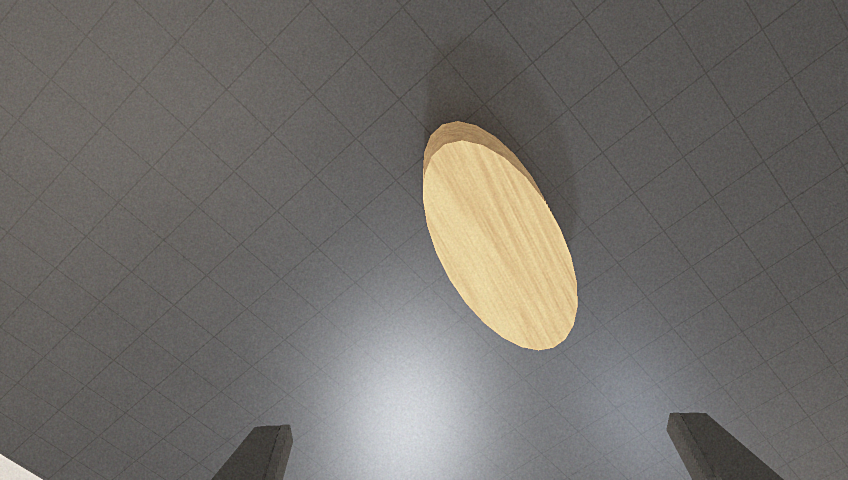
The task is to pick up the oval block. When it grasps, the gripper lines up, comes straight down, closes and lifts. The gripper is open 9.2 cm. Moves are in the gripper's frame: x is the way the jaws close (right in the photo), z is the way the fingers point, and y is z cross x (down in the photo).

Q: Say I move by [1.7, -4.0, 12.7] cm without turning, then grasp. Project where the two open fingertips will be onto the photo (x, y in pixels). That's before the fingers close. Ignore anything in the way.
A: [382, 132] and [604, 124]

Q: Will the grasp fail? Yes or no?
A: Yes

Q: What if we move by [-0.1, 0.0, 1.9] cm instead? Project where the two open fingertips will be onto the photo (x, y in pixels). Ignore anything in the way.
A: [301, 382] and [636, 371]
